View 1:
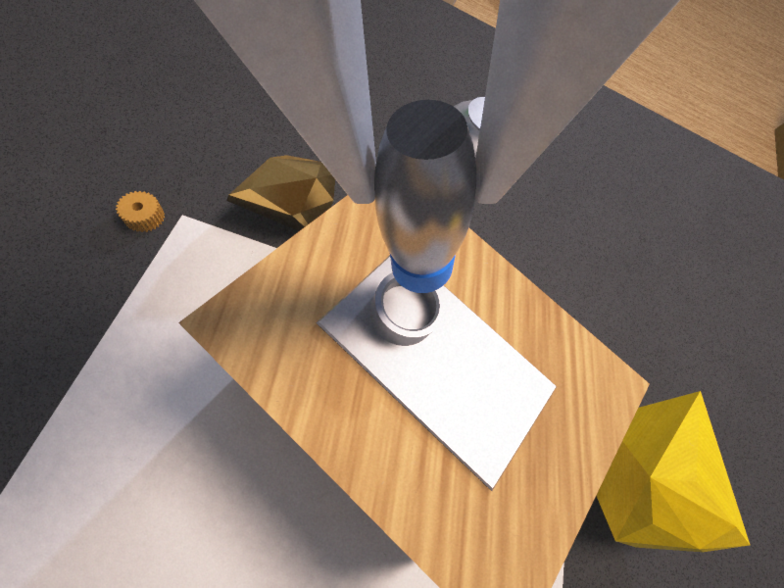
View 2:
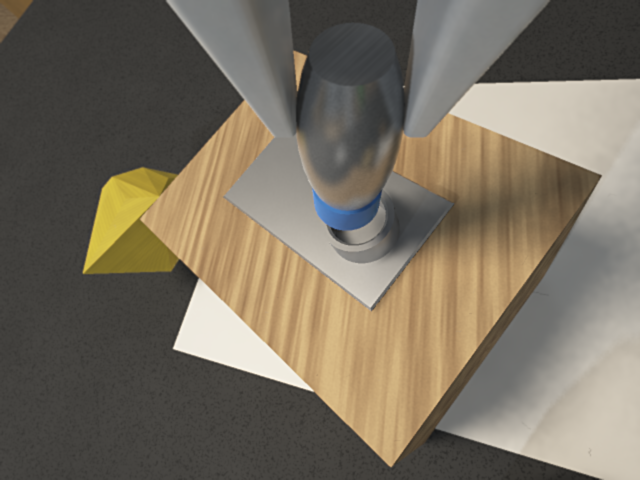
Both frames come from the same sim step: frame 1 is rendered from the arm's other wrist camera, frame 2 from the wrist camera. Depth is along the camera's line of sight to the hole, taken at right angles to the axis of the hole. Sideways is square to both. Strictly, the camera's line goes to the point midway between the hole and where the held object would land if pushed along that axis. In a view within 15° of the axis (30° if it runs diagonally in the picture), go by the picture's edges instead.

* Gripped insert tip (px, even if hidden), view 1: (421, 266)
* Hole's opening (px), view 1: (410, 302)
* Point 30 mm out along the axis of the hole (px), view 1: (437, 264)
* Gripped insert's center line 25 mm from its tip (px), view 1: (423, 221)
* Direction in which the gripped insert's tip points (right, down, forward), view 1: [0.06, 0.40, 0.92]
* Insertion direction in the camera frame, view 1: [-0.21, 0.38, 0.90]
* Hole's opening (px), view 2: (356, 216)
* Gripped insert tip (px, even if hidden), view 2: (346, 202)
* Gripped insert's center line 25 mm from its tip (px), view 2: (348, 153)
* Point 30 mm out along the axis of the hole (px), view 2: (331, 170)
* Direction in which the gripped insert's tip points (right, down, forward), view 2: [0.06, 0.40, 0.92]
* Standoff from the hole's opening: 19.0 mm
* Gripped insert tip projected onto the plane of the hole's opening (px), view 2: (360, 227)
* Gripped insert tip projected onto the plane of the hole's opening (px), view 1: (407, 289)
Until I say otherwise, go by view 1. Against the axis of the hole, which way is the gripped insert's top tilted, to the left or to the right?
Left
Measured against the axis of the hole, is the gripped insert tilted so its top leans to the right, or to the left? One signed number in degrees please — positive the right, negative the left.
-16
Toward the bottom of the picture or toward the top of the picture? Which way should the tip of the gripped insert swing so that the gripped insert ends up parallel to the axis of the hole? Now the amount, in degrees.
1 degree up
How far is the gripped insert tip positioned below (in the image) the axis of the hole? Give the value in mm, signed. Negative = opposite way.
-4.7
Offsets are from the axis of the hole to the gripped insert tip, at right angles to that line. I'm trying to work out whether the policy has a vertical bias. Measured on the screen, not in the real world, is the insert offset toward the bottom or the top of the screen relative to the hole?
Top
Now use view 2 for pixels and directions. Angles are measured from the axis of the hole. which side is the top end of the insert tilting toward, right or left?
right
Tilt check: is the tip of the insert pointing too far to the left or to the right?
left
